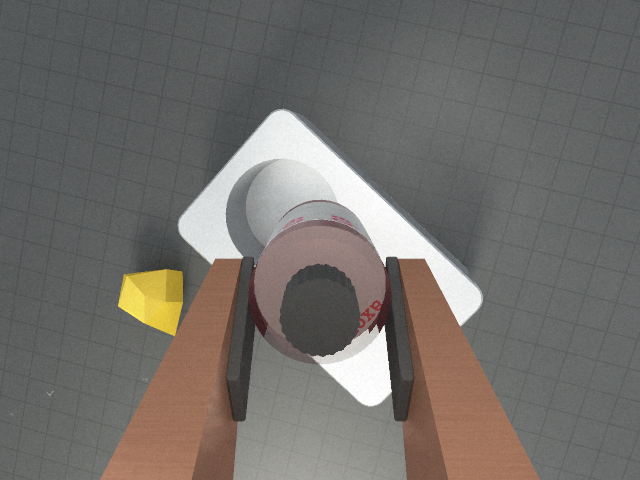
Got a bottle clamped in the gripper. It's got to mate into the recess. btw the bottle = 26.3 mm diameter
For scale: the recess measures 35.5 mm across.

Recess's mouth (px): [282, 216]
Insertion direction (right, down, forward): [0.11, -0.15, 0.98]
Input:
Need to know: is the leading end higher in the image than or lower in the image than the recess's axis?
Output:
Lower
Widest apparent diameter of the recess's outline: 115 px
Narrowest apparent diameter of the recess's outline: 112 px
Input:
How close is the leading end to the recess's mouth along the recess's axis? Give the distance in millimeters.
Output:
Hard to tell when looking along the axis: probably 13 to 33 mm. A look from the side would help.
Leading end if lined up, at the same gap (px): [268, 225]
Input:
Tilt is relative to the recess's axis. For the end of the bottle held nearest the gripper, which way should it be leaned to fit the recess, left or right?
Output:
left
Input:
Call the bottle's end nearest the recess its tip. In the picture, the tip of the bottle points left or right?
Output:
left
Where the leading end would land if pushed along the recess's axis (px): [327, 236]
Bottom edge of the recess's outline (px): [282, 273]
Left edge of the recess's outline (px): [225, 216]
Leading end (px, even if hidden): [320, 247]
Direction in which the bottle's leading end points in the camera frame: [0.00, -0.16, 0.99]
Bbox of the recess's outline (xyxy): [225, 158, 339, 272]
